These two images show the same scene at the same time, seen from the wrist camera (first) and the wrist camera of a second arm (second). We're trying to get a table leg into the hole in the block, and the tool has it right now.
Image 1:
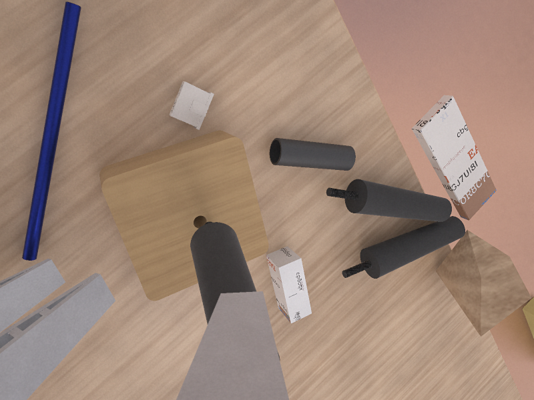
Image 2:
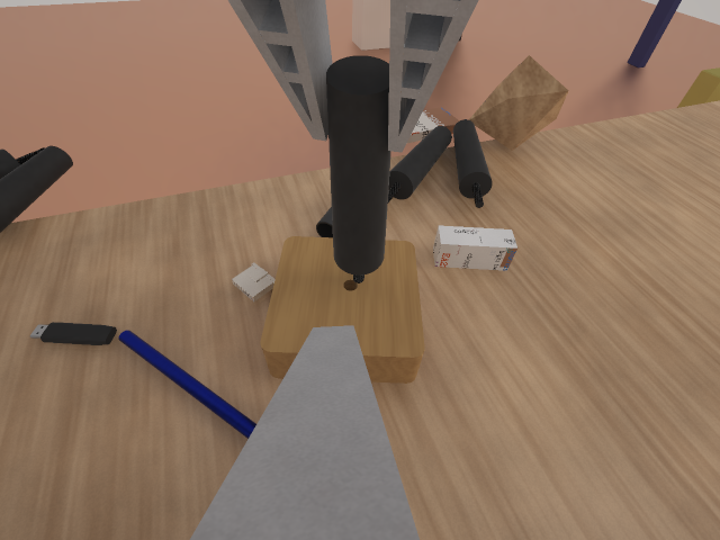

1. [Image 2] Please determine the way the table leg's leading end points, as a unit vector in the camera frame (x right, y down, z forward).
[-0.01, 0.53, 0.85]

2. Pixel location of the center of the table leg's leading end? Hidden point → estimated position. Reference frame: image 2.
(358, 278)

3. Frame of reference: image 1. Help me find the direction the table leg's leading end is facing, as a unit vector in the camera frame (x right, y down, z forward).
[-0.25, -0.33, 0.91]

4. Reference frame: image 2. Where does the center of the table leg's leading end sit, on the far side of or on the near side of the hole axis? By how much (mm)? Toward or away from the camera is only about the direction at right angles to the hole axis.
4.1 mm to the far side

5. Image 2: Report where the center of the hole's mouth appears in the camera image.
(350, 285)

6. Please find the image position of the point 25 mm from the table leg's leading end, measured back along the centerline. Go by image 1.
(214, 245)

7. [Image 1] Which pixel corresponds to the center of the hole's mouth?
(200, 222)

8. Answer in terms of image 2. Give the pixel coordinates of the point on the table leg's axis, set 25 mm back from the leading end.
(359, 251)

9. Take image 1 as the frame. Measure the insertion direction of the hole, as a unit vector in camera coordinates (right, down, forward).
[-0.41, -0.29, 0.87]

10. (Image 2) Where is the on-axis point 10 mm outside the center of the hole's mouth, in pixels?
(350, 272)

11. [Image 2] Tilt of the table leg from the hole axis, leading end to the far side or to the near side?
Far side

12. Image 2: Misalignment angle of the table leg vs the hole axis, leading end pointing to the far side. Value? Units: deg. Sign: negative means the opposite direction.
10

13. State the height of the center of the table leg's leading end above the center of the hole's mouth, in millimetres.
0.6

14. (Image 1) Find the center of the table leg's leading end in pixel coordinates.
(209, 226)

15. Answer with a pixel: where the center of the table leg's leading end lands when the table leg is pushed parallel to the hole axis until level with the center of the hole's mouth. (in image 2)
(358, 279)

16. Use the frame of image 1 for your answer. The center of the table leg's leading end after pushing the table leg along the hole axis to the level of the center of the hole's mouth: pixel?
(209, 225)
